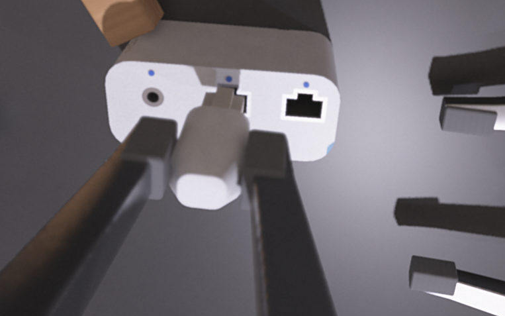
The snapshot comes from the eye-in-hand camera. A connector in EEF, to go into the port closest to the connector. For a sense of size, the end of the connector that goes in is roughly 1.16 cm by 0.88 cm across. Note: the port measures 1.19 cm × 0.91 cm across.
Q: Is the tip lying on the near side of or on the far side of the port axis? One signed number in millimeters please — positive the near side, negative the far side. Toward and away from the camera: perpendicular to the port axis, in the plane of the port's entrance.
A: +3.5
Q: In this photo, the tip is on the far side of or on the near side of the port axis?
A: Near side
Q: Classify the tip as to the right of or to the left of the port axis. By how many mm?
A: Left, 1.2 mm
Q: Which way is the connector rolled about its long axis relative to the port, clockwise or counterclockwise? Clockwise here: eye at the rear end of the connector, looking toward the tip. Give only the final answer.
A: Clockwise
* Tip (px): (224, 103)
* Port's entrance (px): (228, 102)
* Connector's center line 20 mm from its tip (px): (215, 139)
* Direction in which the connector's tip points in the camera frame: [0.02, -0.50, 0.86]
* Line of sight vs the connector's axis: 30 degrees
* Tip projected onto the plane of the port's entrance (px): (227, 92)
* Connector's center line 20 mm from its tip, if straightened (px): (215, 139)
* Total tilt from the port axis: 0 degrees
